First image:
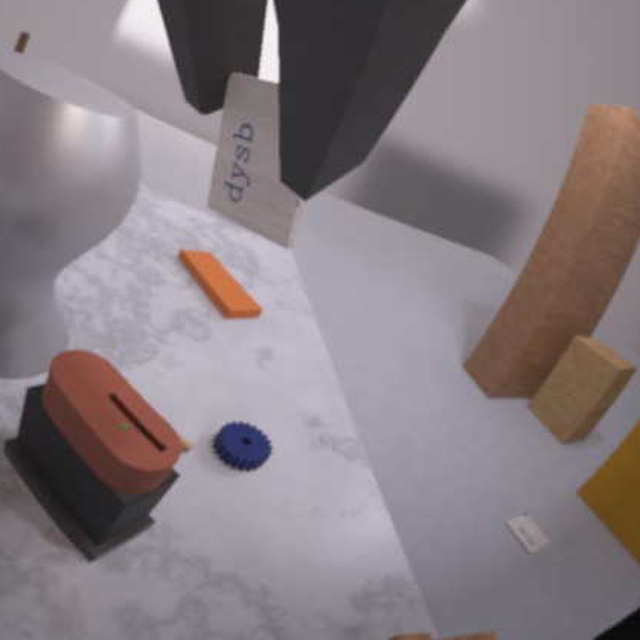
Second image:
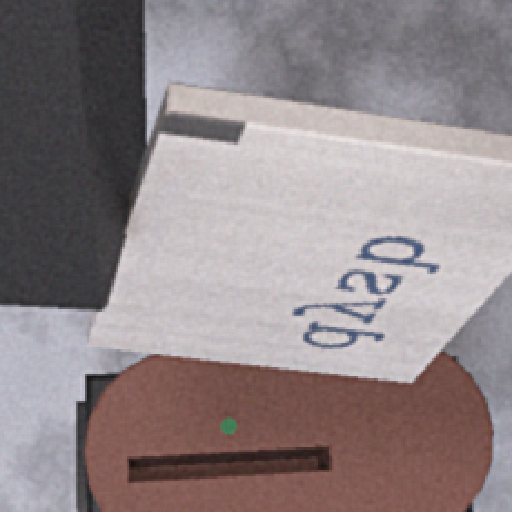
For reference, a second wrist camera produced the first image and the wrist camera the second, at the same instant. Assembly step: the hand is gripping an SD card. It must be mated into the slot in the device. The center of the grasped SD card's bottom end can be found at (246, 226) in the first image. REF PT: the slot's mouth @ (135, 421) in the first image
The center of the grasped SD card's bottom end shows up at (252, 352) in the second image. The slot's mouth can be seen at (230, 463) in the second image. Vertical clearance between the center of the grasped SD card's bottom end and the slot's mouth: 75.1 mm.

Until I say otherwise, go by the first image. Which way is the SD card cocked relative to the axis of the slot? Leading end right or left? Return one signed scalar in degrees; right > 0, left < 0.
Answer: +14
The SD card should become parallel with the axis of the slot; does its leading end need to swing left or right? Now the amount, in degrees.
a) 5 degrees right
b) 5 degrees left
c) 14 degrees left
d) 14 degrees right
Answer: c
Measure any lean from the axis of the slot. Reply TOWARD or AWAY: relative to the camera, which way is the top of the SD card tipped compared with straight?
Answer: TOWARD
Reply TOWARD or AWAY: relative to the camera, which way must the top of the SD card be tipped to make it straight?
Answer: AWAY
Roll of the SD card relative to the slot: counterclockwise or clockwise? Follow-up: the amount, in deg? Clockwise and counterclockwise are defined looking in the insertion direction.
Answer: 7 degrees clockwise
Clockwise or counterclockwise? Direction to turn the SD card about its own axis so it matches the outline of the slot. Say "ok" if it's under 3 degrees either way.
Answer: counterclockwise
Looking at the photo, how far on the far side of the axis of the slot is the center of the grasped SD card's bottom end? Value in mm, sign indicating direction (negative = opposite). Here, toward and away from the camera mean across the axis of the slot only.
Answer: -1.2
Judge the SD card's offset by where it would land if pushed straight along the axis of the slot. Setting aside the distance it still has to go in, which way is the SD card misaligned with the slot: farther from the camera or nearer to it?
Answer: Nearer
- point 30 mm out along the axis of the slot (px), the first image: (167, 360)
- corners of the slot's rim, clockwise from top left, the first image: (106, 394), (113, 392), (167, 448), (160, 452)
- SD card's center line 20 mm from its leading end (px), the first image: (263, 138)
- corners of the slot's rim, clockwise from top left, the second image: (128, 457), (329, 445), (331, 469), (128, 481)
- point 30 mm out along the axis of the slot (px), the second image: (247, 431)
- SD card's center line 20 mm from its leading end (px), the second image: (327, 229)
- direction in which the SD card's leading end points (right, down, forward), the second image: [-0.26, 0.52, 0.81]
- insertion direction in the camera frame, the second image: [-0.12, 0.35, 0.93]
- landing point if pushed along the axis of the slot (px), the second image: (208, 465)
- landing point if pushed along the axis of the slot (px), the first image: (141, 427)
